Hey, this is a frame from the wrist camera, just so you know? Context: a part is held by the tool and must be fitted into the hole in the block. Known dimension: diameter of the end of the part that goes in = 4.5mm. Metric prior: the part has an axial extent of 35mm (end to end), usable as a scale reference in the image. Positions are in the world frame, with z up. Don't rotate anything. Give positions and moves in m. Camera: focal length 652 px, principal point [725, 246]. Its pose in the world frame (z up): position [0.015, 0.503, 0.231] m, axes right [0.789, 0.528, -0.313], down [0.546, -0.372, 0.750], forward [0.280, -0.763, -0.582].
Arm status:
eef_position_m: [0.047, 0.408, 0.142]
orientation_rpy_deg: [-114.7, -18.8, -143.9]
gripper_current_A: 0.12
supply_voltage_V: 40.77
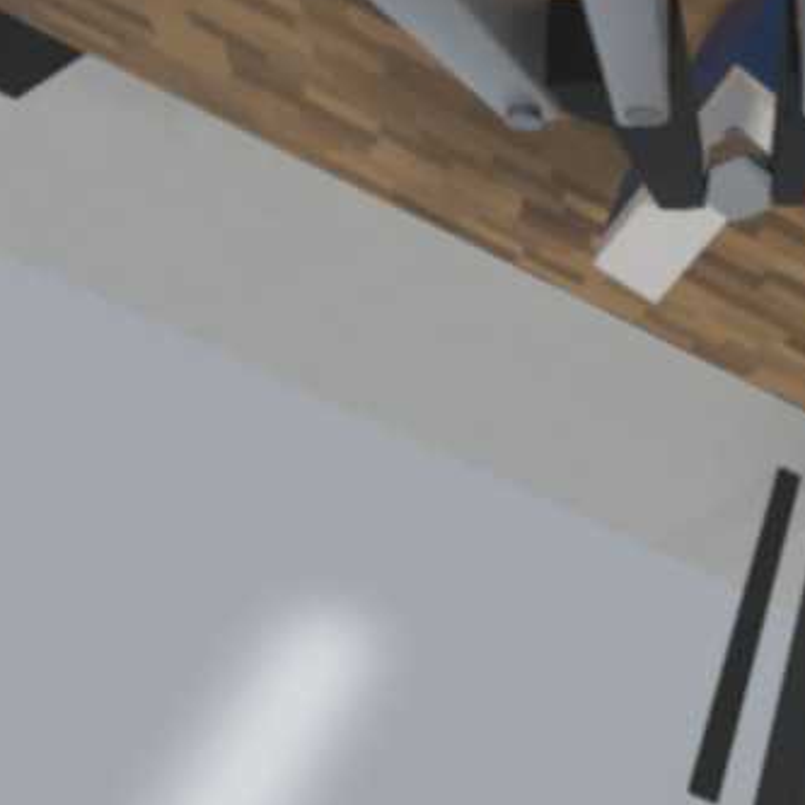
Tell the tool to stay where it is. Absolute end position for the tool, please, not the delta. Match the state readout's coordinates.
[0.047, 0.408, 0.142]
